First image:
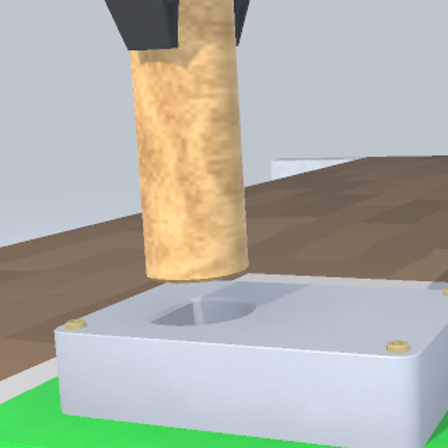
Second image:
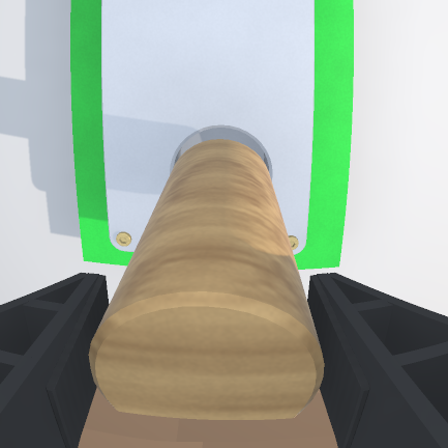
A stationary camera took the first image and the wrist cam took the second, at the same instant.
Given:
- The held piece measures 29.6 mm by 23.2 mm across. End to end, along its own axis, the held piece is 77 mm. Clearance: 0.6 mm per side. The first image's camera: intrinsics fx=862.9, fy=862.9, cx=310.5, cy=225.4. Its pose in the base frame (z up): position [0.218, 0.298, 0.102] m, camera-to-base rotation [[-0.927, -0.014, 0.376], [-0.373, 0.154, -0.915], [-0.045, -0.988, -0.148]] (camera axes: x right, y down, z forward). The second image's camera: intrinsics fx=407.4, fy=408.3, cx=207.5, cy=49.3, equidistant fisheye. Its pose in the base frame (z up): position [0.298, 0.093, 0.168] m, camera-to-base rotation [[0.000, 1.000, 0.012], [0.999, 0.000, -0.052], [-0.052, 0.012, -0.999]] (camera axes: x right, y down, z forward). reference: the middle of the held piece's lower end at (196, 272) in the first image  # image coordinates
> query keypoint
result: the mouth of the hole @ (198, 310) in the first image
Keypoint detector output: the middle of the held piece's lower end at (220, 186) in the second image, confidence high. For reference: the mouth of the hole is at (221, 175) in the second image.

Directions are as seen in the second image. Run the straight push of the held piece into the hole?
Yes. It's lined up and straight, so slide it straight in.
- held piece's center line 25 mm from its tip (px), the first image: (190, 184)
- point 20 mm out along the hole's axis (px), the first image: (194, 240)
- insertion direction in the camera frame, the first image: [0.04, 0.99, 0.15]
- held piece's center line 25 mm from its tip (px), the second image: (217, 222)
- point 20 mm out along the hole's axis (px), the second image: (219, 198)
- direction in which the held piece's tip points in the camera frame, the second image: [0.05, -0.01, 1.00]
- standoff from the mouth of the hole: 10.9 mm
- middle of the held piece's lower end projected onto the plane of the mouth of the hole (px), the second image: (220, 175)
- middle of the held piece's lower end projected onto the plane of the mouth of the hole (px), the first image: (198, 310)
